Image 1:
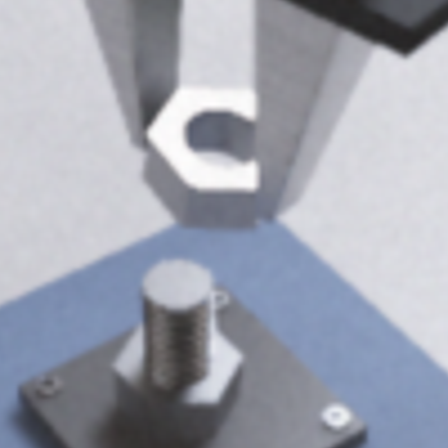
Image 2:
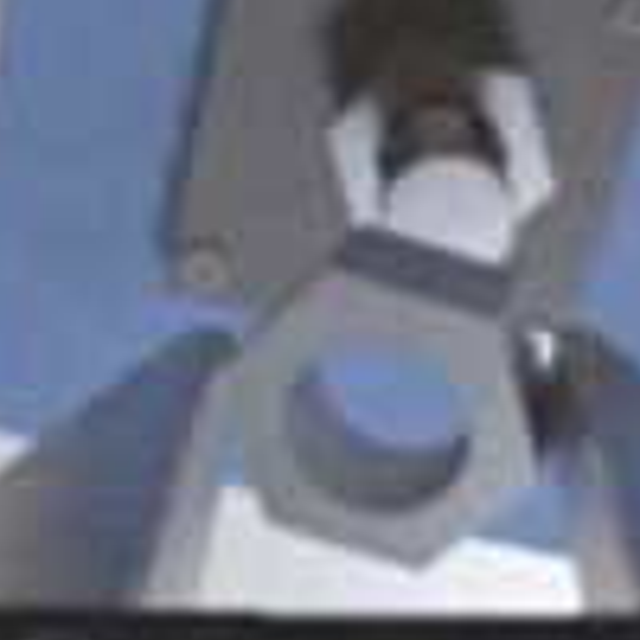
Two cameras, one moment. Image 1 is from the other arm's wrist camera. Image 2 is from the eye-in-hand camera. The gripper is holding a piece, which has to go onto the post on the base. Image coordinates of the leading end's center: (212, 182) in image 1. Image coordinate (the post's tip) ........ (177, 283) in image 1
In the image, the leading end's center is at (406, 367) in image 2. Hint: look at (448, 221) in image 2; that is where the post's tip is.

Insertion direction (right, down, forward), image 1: [-0.03, 0.71, 0.70]
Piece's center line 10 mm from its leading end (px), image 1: (220, 149)
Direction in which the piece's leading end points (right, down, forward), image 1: [-0.18, 0.60, 0.78]
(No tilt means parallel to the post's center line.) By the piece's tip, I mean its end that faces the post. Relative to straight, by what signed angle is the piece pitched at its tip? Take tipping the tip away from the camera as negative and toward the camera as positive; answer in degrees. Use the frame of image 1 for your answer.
-7.7°
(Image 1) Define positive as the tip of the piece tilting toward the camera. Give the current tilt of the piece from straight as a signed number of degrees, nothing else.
-7.7
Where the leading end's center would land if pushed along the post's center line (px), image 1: (210, 280)
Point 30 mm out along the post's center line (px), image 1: (176, 178)
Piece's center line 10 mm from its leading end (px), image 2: (384, 411)
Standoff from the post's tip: 28.1 mm
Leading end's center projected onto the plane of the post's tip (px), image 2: (404, 267)
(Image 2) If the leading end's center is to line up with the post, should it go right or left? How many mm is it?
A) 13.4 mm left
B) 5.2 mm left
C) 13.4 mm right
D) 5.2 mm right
D
